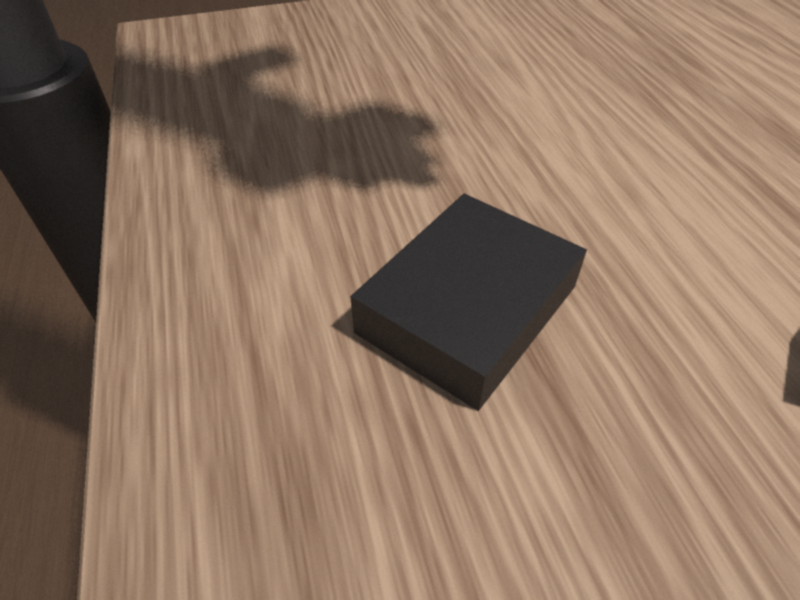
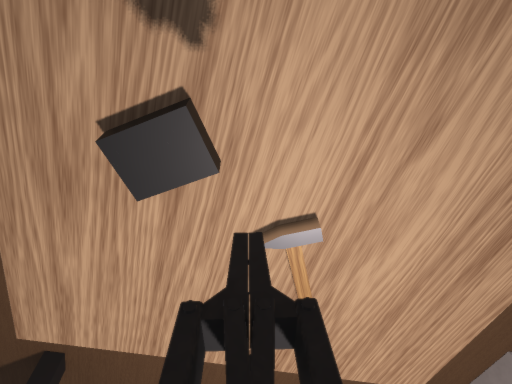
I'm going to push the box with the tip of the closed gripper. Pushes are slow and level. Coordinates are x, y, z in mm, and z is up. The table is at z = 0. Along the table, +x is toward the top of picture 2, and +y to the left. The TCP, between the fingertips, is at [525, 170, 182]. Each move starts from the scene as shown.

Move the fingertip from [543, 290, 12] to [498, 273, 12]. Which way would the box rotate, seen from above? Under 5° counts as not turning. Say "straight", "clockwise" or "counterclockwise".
counterclockwise

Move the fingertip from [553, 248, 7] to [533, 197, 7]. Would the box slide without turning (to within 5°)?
No

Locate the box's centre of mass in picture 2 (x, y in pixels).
[162, 151]
